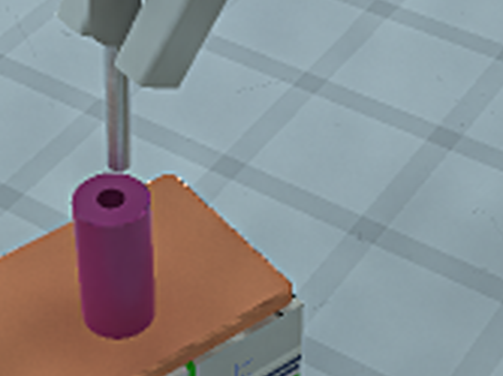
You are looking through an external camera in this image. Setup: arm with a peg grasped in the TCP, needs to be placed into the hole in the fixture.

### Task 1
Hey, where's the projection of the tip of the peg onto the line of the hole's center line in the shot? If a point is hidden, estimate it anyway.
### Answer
[109, 181]
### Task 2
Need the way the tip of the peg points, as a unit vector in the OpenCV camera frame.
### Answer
[0.01, 0.73, 0.68]
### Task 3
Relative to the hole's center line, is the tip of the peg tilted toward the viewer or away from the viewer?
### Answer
Away
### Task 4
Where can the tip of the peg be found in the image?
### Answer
[119, 165]
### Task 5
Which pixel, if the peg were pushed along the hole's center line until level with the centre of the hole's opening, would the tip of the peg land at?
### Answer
[120, 182]
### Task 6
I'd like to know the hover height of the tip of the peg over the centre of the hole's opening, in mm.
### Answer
4.8 mm
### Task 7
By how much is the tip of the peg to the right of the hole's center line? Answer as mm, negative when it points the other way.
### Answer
2.1
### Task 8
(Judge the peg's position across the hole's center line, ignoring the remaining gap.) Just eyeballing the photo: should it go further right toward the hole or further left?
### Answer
It should go further left.
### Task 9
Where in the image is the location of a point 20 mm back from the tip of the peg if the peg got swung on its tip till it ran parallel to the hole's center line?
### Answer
[114, 89]
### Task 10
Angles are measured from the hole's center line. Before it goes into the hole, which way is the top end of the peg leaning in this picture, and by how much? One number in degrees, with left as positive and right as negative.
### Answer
-2°
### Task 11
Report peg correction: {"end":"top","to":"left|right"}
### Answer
{"end":"top","to":"left"}
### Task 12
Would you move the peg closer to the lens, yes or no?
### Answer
Yes
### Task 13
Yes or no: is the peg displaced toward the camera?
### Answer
No
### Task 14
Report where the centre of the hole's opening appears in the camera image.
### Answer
[111, 198]
